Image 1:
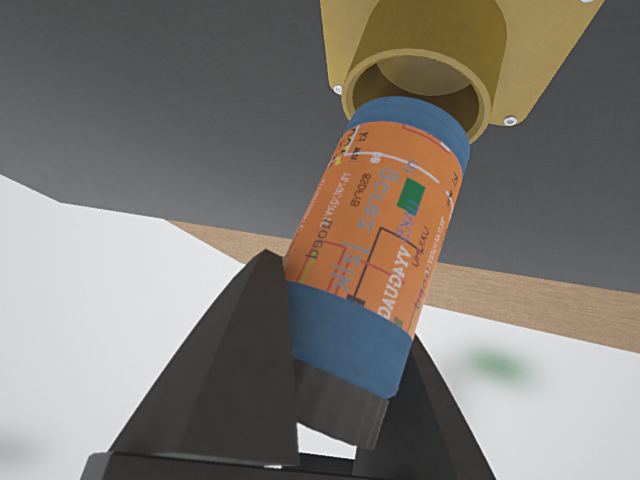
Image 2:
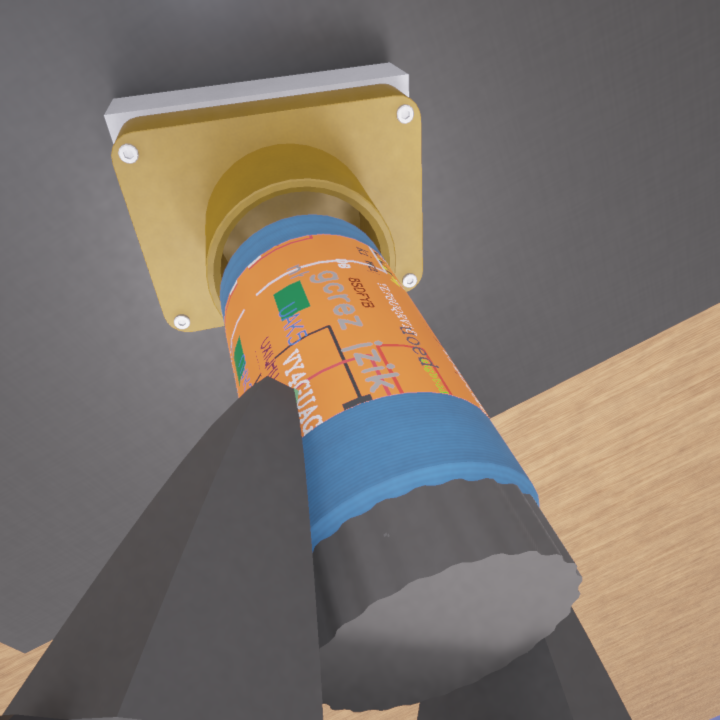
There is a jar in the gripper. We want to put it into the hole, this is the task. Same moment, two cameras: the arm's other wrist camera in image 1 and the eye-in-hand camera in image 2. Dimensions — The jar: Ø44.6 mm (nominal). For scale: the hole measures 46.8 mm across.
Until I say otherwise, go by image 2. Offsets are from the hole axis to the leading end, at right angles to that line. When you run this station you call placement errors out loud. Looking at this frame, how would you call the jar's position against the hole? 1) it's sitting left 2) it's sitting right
1
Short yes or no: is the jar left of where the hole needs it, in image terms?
Yes
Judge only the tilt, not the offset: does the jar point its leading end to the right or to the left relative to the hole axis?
Left
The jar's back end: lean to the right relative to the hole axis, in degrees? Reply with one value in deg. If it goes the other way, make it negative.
3.3
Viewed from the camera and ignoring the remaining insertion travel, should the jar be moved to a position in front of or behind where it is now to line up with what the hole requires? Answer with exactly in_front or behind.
behind
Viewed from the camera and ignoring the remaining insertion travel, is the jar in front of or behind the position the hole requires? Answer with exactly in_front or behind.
in_front
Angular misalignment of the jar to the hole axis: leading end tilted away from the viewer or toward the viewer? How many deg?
4.3° toward
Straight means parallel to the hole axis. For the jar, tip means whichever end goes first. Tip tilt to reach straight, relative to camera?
4.3° away from the camera.
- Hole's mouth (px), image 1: (410, 113)
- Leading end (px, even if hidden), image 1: (406, 141)
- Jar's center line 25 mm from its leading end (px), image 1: (385, 197)
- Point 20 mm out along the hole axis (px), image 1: (397, 157)
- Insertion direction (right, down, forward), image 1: [0.32, -0.90, 0.29]
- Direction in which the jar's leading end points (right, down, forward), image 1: [0.39, -0.86, 0.34]
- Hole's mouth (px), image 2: (304, 274)
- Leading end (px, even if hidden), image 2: (303, 289)
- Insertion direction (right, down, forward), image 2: [-0.22, -0.58, 0.79]
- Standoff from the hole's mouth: 11.4 mm
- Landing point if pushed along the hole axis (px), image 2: (298, 270)
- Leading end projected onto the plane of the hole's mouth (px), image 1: (414, 116)
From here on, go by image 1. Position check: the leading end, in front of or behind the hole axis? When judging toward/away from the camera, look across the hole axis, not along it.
Behind
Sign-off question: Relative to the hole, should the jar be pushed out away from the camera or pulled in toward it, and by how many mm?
In toward the camera, 1.5 mm
